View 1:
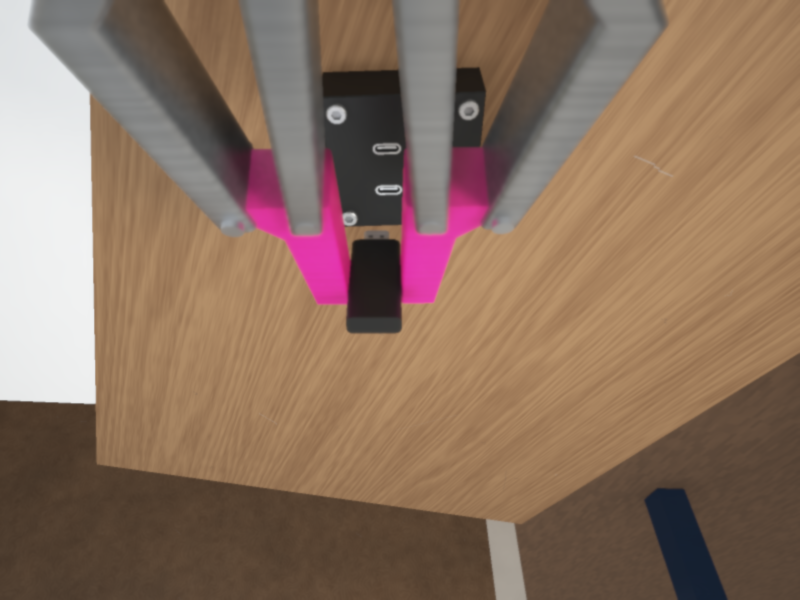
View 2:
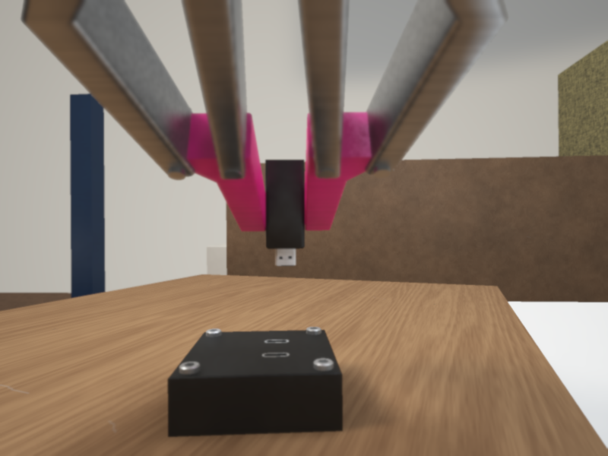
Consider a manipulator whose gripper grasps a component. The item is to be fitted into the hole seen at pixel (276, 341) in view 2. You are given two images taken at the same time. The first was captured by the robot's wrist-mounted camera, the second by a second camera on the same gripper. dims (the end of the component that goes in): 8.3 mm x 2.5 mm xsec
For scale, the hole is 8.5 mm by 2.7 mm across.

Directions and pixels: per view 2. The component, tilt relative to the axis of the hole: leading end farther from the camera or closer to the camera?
farther
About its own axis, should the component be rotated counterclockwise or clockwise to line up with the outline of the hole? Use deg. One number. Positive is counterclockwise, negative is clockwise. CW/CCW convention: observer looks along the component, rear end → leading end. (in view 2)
2
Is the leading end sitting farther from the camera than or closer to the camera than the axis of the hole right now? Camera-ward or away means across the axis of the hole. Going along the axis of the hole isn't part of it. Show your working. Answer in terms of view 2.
View 2: leading end at (285, 265), hole at (276, 341)
View 1: leading end at (376, 233), hole at (388, 190)
Let g be the gap along the axis, d the offset away from view 2's camera, and s the offset to the right in view 2
s ≈ 3.8 mm
In view 2 it looks 28.8 mm out along the axis: 0.96 g + 0.27 d = 28.8
In view 1 it looks 13.9 mm out along the axis: 0.58 g + 0.81 d + 0.04 s = 13.9
Solving: g = 31.6 mm, d = -5.6 mm
=> closer
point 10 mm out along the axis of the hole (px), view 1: (388, 206)
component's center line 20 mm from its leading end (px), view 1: (375, 273)
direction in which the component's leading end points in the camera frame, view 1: [-0.01, -0.70, 0.71]
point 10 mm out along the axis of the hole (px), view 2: (276, 316)
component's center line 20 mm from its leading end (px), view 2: (285, 215)
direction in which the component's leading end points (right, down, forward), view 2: [0.00, 1.00, 0.05]
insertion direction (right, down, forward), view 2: [0.01, 1.00, 0.00]
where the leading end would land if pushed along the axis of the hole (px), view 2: (286, 345)
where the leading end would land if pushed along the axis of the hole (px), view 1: (377, 177)
